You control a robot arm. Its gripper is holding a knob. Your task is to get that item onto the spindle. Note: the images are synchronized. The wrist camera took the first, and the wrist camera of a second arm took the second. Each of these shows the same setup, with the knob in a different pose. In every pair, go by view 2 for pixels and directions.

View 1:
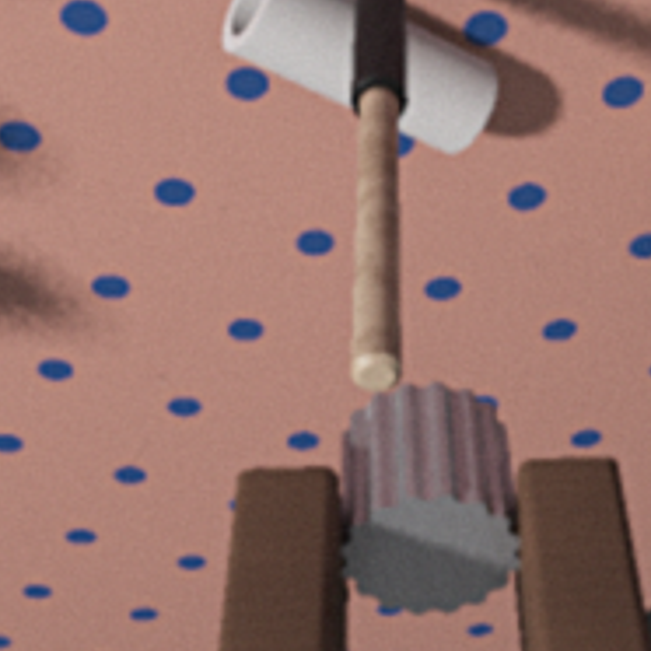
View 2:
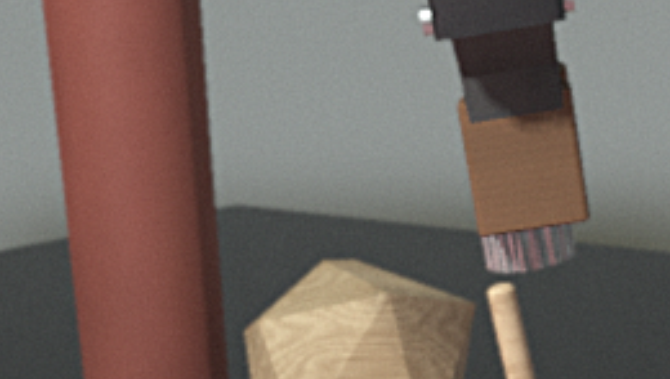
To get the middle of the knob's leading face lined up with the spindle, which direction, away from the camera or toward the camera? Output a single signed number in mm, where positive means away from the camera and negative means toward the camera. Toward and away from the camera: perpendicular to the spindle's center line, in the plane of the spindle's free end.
-4
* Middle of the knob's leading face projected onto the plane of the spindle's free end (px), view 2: (534, 272)
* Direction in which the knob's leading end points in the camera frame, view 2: [0.18, 0.92, 0.36]

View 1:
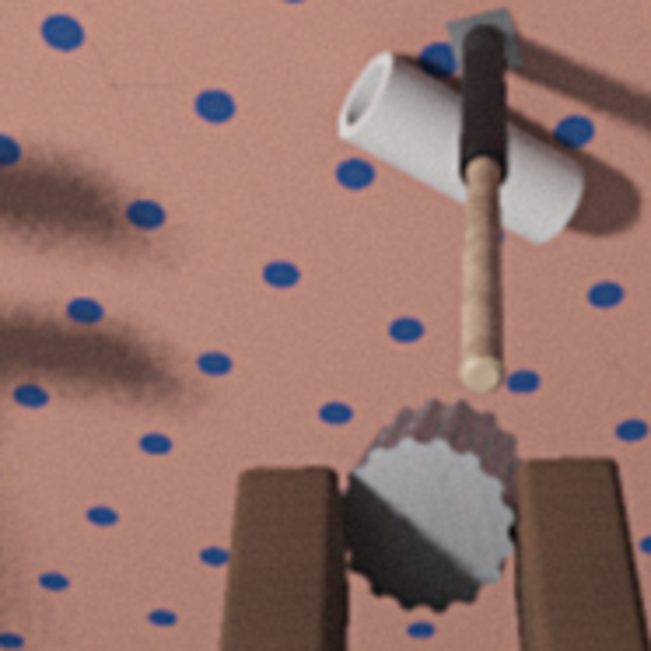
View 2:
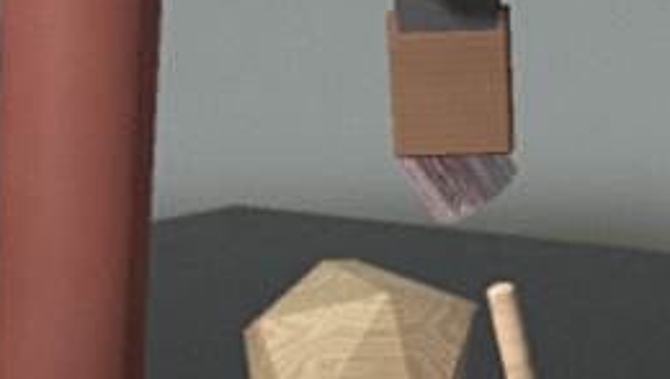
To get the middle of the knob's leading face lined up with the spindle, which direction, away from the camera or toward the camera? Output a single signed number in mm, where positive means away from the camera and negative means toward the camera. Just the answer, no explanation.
4
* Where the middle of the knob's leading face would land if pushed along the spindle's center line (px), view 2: (499, 291)
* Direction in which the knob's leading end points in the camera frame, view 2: [0.53, 0.73, 0.43]

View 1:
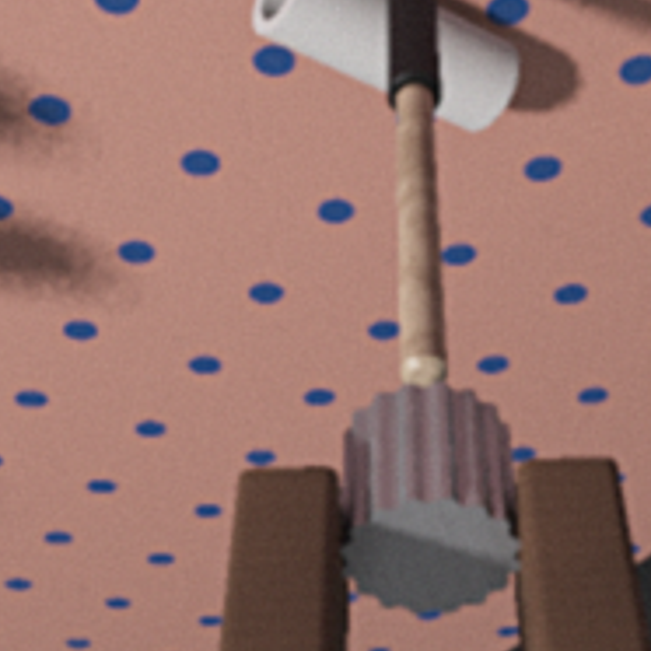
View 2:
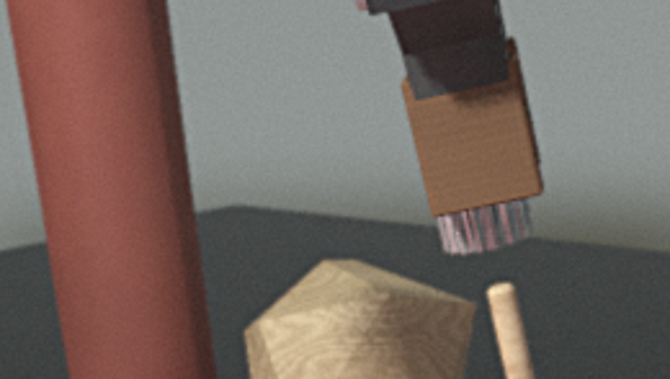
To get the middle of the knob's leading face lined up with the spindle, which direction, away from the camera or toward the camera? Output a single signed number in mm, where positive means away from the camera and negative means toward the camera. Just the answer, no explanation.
0
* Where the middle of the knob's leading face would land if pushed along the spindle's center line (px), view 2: (500, 286)
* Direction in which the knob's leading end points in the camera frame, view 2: [0.21, 0.91, 0.37]
